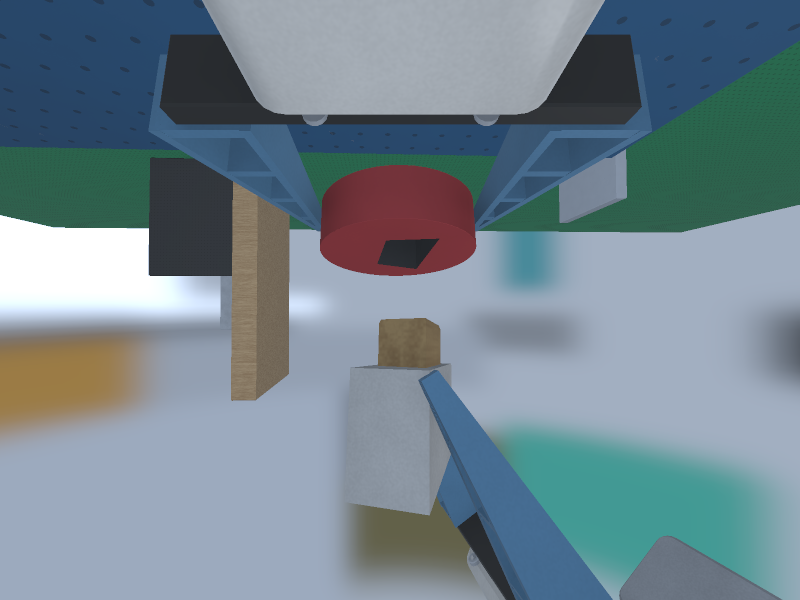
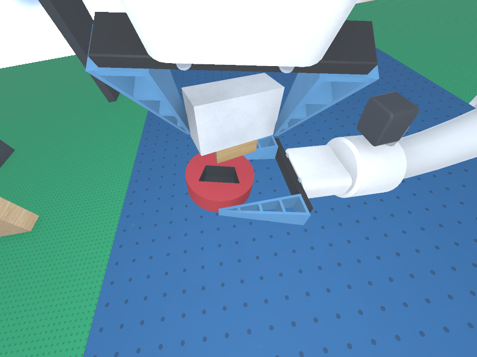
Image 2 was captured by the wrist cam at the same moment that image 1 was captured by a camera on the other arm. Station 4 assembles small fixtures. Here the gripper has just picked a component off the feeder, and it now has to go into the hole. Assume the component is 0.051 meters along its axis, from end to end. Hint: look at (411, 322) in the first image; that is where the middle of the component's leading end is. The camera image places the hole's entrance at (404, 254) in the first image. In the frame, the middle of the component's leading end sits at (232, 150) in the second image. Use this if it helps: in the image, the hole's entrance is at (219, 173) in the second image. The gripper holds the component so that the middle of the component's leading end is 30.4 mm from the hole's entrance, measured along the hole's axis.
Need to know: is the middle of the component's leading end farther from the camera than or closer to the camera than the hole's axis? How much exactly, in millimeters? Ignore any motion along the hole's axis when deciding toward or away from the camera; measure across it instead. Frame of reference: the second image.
Closer, 0.1 mm

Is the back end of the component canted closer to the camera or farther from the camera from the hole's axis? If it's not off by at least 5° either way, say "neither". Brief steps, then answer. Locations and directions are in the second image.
If it were straight, the component would be seen about 47° from end-on
It's seen about 48° from end-on
Its back end leans 48 - 47 = 1° farther from the camera, so its tip points closer to the camera
So: neither

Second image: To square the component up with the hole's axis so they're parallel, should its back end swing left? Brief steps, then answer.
Tip at (232, 150)
50 mm back along its center line: (233, 89)
If it were straight, that would be at (239, 90)
The difference has a component of 5.7 px left
At about 1.64 px/mm, that's 5.7 / 1.64 = 3.5 mm
Its back end leans asin(3.5 / 50) = 4° that way, so its tip points right
So: No

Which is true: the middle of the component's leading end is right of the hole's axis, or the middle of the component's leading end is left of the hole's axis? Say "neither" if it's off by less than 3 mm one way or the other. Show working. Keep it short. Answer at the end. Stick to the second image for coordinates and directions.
Tip at (232, 150), hole at (219, 173)
Gap along the axis ≈ 30.4 mm
Pushed straight in, it lands at (229, 174)
Its miss has a component of 10.0 px right
Scale that way ≈ 1.08 px/mm
Offset = 10.0 / 1.08 = 9.3 mm
So: Right

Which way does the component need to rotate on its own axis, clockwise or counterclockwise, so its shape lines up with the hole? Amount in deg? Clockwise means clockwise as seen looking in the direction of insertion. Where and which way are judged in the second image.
Clockwise, 26°

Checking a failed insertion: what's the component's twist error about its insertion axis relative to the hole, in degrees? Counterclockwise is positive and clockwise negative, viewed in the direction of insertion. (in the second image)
26°
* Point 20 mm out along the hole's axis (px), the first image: (404, 300)
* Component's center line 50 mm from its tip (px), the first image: (410, 465)
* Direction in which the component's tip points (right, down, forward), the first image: [0.02, -0.99, 0.17]
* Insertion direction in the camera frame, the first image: [-0.01, -0.97, 0.23]
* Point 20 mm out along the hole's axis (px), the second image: (220, 158)
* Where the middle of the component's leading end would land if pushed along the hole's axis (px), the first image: (409, 246)
